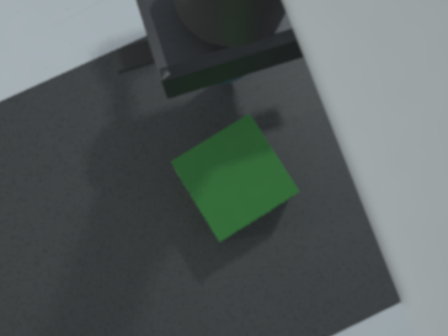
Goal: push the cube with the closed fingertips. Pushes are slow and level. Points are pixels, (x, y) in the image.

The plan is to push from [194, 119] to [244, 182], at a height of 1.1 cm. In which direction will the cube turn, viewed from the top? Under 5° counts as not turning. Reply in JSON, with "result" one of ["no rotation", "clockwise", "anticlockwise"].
{"result": "clockwise"}
